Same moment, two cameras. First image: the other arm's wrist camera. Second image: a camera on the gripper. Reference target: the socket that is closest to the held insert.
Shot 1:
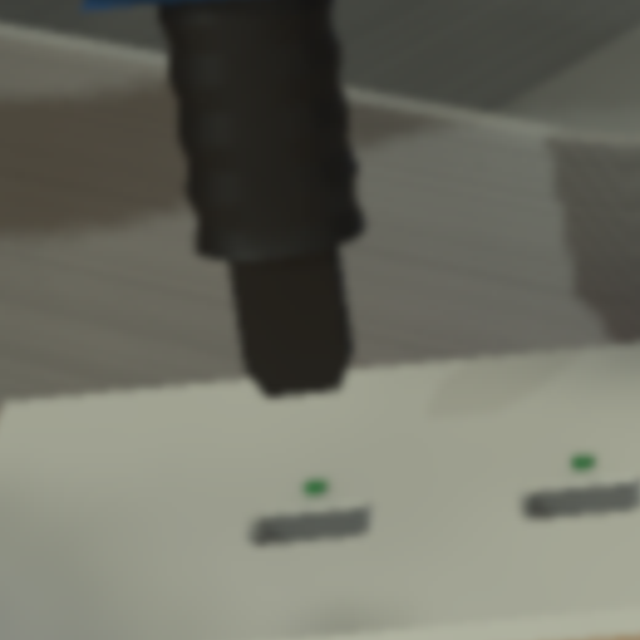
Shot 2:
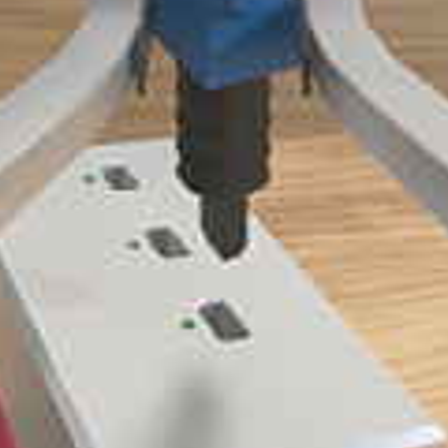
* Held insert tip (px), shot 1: (303, 389)
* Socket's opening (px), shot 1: (310, 523)
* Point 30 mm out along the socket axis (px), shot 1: (252, 180)
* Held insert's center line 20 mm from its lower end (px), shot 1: (267, 144)
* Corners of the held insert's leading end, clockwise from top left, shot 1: (267, 387), (342, 379), (340, 391), (264, 399)
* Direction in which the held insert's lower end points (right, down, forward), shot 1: [0.09, 0.93, 0.35]
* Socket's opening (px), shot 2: (223, 319)
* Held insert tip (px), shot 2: (223, 248)
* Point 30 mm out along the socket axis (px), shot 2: (249, 137)
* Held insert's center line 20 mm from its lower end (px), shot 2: (223, 128)
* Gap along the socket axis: 0.0115 m
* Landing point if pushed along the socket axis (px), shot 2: (213, 316)
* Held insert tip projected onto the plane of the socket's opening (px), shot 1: (325, 515)
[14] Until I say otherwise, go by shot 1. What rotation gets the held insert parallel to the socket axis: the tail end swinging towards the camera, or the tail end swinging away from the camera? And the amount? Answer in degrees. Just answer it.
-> Towards, 8 degrees
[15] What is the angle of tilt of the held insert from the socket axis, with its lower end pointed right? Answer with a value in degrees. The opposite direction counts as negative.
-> -1
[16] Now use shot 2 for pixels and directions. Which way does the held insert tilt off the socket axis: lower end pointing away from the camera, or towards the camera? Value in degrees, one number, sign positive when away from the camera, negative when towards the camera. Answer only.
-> 4
